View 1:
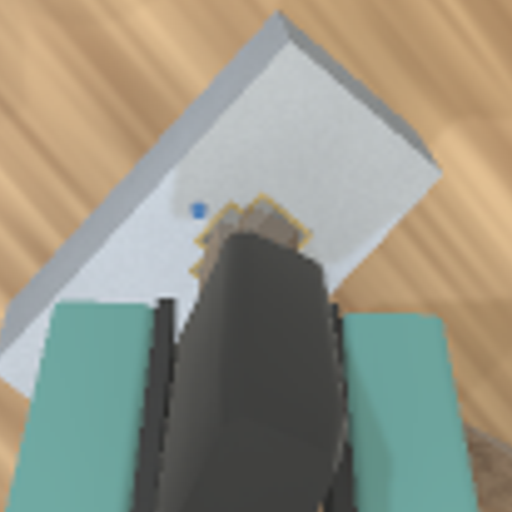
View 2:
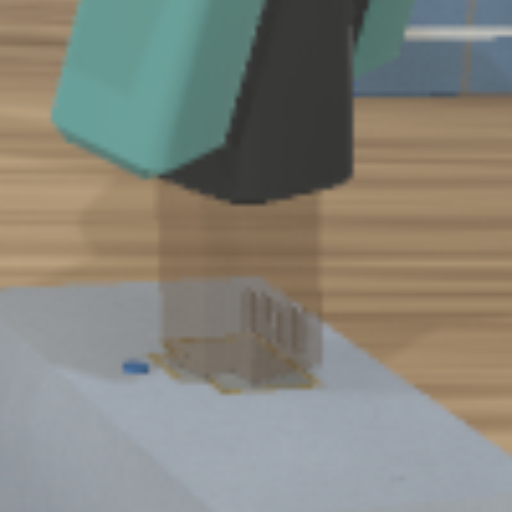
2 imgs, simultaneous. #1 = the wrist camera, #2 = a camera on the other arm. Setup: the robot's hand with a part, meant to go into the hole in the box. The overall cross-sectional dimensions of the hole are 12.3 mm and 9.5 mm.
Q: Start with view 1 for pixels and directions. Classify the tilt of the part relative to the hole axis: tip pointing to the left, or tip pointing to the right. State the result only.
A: right
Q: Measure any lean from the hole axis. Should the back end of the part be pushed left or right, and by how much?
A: Right, 4°
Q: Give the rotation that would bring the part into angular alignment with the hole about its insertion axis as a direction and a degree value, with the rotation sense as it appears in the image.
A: clockwise 17 deg
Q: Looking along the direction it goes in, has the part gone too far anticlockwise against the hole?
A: Yes
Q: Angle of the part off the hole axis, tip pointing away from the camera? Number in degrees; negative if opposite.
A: 3
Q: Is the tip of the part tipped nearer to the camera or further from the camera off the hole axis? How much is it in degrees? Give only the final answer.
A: further, 3°
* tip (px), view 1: (251, 255)
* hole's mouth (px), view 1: (251, 252)
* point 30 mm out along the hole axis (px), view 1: (272, 384)
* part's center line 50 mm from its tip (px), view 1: (250, 497)
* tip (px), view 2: (241, 356)
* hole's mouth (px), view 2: (240, 363)
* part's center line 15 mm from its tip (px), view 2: (237, 173)
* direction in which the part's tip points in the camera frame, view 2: [-0.05, 0.92, 0.40]
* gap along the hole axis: 0.6 mm
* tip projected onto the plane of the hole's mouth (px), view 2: (241, 363)
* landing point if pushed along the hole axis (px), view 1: (251, 253)
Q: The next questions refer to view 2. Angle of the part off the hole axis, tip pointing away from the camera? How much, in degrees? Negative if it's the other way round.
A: 3
